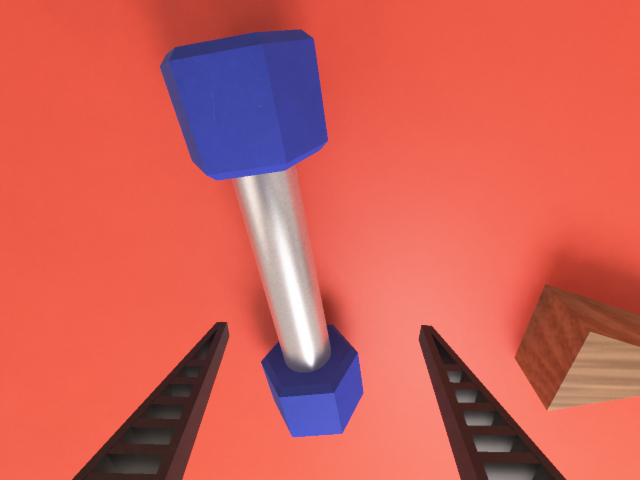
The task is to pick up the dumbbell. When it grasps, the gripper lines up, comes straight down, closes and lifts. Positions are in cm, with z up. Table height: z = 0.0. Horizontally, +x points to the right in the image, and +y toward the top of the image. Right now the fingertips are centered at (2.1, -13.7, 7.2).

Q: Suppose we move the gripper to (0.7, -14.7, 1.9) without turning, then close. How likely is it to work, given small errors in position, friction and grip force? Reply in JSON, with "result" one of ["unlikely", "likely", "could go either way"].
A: {"result": "likely"}
